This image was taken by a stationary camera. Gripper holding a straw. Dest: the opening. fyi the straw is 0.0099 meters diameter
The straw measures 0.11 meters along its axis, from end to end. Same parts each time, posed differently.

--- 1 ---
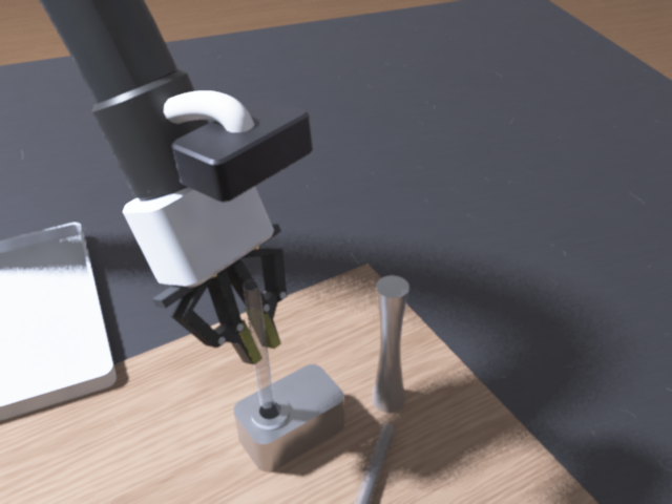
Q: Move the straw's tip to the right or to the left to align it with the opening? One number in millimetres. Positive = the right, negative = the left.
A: 1
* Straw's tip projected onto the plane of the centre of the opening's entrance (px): (268, 408)
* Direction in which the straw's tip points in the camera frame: [0.03, 0.77, 0.64]

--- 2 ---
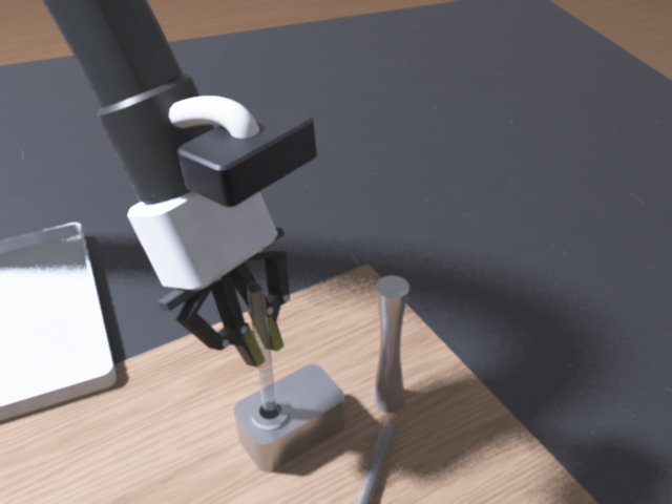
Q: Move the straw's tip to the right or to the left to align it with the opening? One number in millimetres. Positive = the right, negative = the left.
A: 0
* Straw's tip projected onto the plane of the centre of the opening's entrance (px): (270, 408)
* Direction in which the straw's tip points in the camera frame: [0.02, 0.77, 0.63]

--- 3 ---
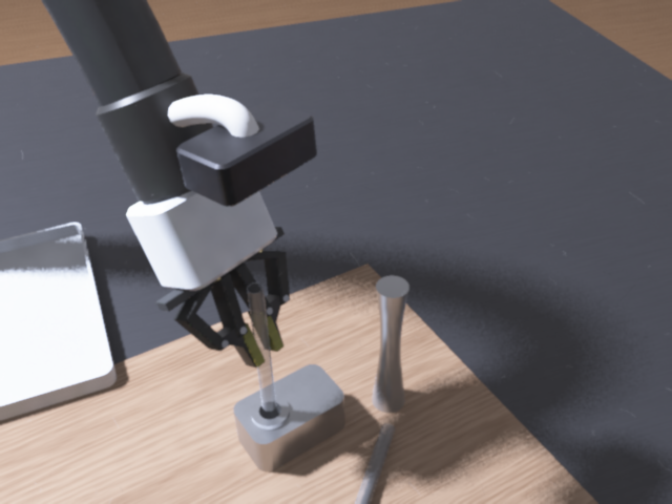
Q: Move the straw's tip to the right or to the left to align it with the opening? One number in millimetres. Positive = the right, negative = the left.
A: 0
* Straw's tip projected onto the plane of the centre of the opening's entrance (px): (269, 410)
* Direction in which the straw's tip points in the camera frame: [0.02, 0.77, 0.64]

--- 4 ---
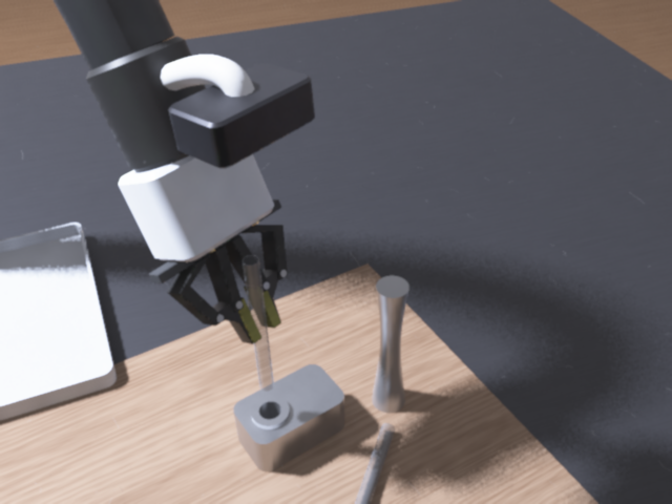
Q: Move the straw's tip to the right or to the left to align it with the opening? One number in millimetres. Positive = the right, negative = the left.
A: 0
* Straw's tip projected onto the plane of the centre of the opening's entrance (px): (270, 410)
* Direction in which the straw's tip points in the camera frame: [0.02, 0.77, 0.63]

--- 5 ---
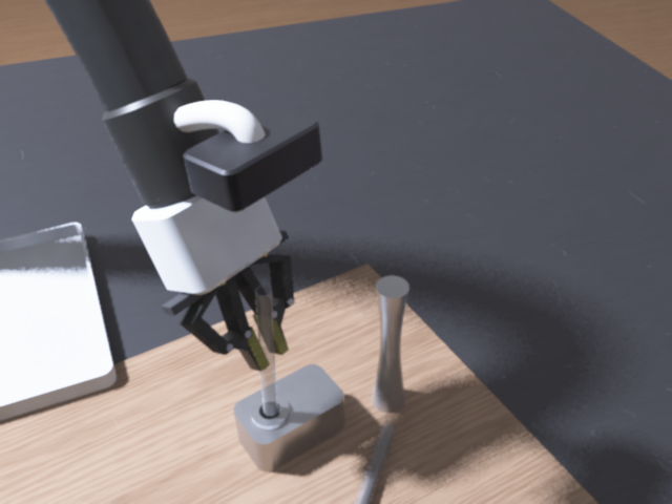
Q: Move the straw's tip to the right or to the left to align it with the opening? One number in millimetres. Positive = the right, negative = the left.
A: 0
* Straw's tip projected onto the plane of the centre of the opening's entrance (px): (270, 412)
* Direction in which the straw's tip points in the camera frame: [-0.02, 0.79, 0.62]

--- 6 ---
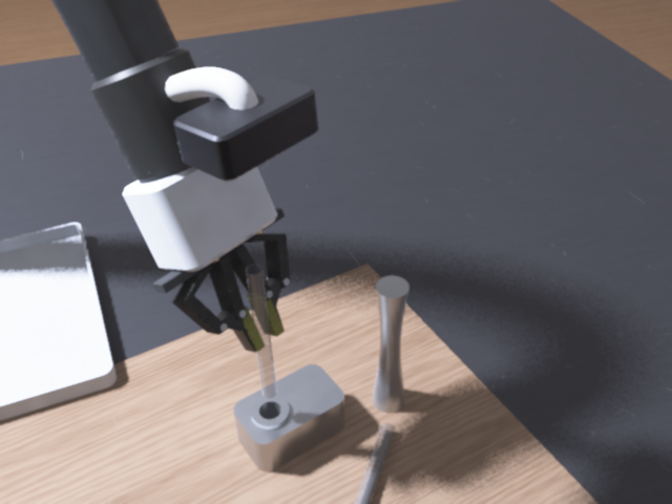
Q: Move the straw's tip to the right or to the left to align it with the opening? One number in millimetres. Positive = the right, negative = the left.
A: -1
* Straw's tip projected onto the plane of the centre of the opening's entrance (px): (272, 411)
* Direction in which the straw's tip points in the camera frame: [0.02, 0.77, 0.63]

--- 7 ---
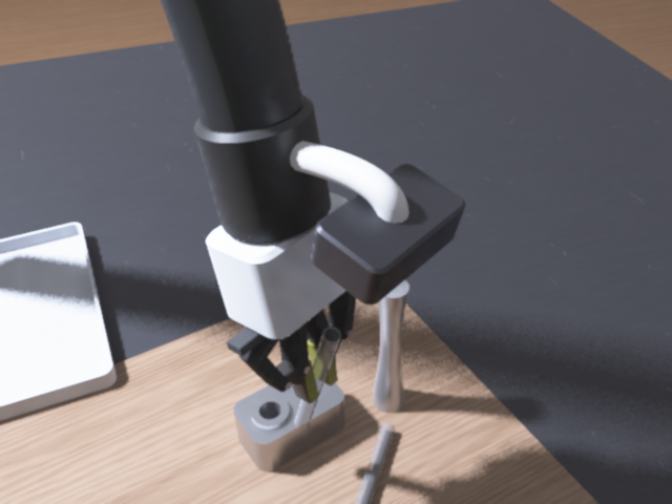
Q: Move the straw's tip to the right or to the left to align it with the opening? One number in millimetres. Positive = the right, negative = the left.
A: -21
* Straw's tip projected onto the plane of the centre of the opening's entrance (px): (302, 434)
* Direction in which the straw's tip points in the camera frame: [-0.19, 0.62, 0.76]

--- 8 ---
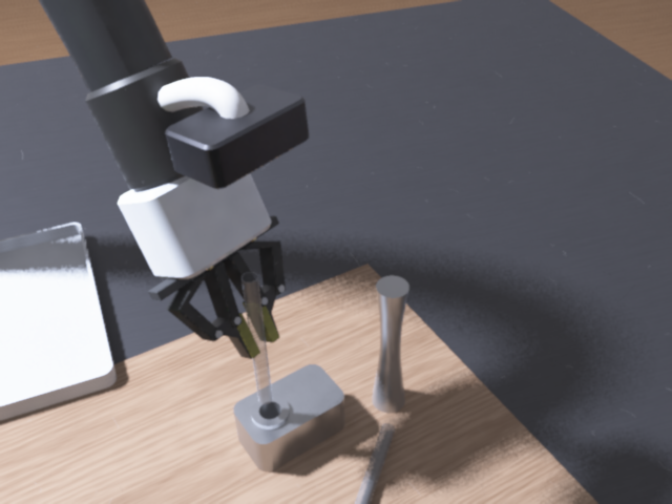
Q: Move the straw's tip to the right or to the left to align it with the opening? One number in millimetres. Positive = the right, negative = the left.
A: 2
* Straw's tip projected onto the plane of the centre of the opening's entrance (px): (267, 412)
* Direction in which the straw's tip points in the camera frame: [0.02, 0.77, 0.63]
